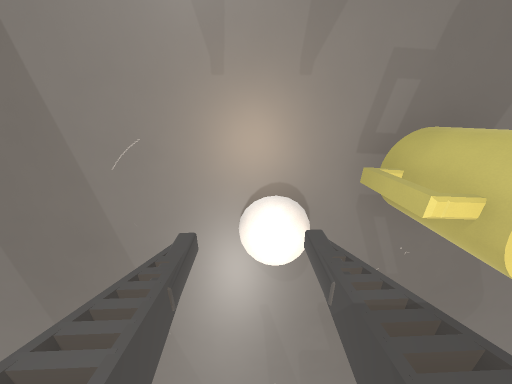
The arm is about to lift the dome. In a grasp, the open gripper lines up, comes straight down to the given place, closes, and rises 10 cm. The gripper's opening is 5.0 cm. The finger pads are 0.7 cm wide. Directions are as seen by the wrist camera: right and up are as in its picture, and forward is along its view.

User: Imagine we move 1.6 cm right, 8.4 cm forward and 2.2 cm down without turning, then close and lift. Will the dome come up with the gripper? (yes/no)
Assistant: no

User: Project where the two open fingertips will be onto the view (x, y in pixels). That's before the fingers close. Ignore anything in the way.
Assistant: [243, 241] and [298, 239]
